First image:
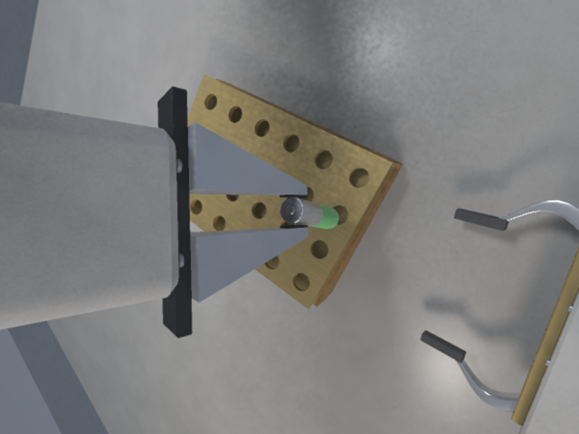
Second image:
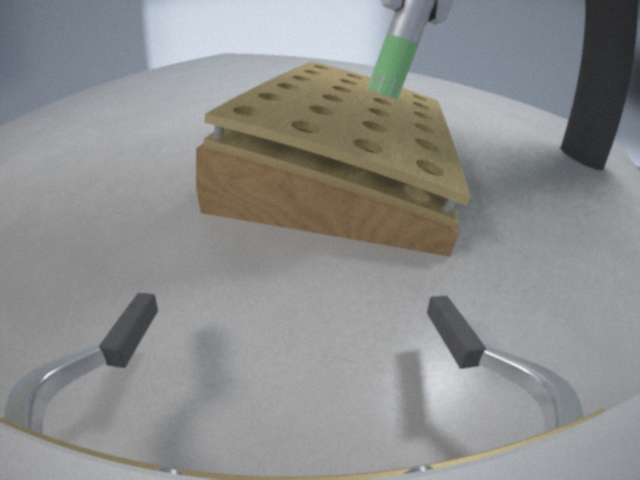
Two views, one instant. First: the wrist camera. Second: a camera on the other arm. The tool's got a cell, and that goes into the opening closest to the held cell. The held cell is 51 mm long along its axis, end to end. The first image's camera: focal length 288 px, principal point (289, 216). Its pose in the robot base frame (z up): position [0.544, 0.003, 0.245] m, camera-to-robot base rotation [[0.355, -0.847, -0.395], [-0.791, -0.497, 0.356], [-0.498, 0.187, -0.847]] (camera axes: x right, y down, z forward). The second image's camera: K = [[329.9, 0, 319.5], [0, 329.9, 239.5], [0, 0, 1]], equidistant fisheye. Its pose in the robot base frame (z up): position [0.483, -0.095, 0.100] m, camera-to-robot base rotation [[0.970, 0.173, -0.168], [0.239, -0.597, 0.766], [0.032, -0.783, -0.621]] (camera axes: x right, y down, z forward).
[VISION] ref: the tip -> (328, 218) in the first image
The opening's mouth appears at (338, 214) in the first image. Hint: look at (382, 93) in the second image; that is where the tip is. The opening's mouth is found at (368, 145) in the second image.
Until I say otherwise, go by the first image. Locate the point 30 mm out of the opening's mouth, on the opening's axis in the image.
(326, 215)
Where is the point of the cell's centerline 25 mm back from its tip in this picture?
(312, 214)
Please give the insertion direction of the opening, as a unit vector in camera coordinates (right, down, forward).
[0.42, -0.02, 0.91]
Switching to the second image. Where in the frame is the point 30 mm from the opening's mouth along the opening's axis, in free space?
(387, 86)
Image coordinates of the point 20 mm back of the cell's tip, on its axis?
(397, 51)
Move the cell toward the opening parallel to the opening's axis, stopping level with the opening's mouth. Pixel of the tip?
(365, 146)
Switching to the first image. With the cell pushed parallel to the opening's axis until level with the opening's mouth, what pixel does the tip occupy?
(339, 217)
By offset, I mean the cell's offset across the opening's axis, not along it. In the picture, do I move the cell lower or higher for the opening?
Move it higher in the picture.
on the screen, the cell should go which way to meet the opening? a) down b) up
b
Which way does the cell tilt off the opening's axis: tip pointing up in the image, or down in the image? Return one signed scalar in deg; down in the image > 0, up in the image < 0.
+7
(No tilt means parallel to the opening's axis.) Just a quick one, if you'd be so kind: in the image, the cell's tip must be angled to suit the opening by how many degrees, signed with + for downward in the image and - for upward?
-7°
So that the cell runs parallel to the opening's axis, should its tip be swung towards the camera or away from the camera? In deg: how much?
away, 5°
